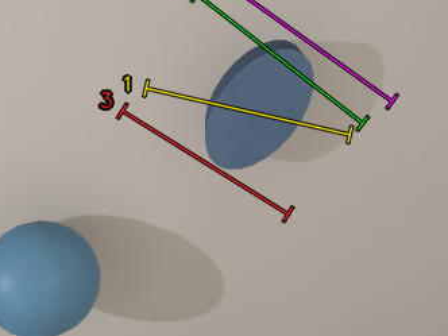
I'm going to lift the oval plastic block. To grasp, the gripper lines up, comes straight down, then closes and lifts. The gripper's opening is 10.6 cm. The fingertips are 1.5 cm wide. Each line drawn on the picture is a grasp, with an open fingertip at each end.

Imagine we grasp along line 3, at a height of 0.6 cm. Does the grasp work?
No.
